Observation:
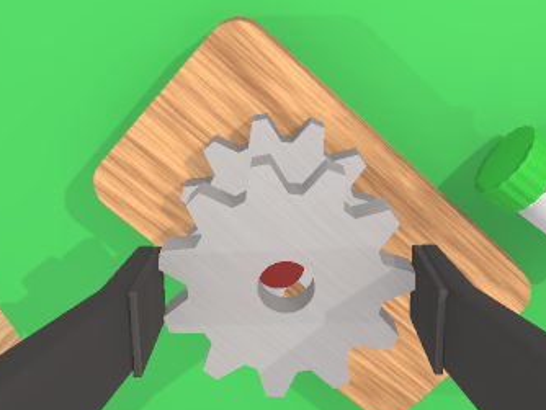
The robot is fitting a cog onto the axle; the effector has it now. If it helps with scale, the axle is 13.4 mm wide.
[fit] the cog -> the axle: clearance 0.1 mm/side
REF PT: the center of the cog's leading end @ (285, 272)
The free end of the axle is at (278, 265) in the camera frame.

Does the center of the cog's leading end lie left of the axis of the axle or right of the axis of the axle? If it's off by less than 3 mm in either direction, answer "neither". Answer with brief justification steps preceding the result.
Leading end at (285, 272), axle at (278, 265)
Gap along the axis ≈ 6.4 mm
Pushed straight on, it lands at (285, 261)
Its miss has a component of 7.3 px right
Scale that way ≈ 3.88 px/mm
Offset = 7.3 / 3.88 = 1.9 mm
=> neither
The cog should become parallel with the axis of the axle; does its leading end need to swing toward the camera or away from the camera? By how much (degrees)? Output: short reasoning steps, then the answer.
If it were straight, the cog would be seen about 25° from end-on
It's seen about 25° from end-on
Its tail end leans 25 - 25 = 0°
=> 0 degrees
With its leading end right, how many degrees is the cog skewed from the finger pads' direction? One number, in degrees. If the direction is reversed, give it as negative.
0
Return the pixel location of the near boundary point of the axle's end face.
(278, 241)
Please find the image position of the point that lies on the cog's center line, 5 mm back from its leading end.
(286, 281)
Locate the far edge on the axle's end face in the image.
(278, 288)
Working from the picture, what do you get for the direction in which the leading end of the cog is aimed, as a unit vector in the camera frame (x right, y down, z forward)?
[-0.01, -0.34, 0.94]
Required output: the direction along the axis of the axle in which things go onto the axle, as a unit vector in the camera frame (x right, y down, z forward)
[-0.01, -0.34, 0.94]
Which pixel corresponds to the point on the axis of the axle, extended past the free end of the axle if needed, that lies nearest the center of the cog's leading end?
(278, 275)
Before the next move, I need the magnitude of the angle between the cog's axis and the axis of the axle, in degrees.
0 degrees
